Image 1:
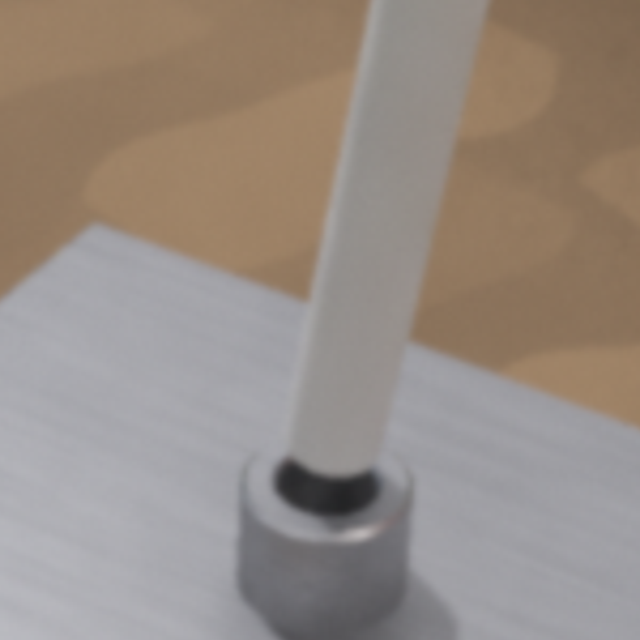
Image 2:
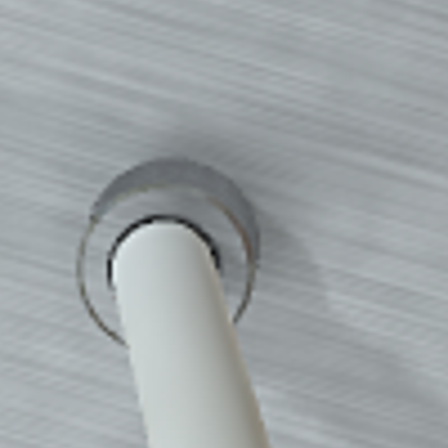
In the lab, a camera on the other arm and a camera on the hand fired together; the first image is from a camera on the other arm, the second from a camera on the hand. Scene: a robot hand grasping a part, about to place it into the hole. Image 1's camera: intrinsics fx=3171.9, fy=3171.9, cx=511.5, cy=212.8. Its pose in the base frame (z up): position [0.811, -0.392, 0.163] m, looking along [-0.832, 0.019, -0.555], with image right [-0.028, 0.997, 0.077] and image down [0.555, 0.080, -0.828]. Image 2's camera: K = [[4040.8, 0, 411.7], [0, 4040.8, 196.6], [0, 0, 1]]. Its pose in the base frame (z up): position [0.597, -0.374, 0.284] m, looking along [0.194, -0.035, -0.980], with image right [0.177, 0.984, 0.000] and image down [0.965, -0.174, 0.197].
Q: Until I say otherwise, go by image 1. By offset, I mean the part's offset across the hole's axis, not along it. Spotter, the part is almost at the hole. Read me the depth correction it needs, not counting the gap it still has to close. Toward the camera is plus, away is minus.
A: +0.6 mm
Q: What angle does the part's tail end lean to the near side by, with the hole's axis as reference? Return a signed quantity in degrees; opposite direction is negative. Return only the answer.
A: 6
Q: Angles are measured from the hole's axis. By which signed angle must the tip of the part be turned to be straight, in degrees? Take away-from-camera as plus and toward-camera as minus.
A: -6°
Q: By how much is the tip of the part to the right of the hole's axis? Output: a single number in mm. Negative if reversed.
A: 0.2
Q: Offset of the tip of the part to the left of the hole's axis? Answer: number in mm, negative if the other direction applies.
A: -0.2
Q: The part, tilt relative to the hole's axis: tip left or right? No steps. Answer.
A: left
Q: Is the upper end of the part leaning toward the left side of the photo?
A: No
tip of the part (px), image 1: (332, 439)
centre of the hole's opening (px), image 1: (327, 481)
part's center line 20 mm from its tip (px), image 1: (384, 207)
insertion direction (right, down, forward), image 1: [-0.08, 0.83, 0.55]
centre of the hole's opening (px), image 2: (165, 270)
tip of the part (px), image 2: (162, 270)
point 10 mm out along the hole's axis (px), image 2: (155, 306)
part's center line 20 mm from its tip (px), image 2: (189, 371)
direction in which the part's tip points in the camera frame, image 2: [-0.14, -0.28, 0.95]
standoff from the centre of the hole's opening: 2.9 mm
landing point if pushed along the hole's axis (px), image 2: (165, 260)
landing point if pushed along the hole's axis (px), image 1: (330, 475)
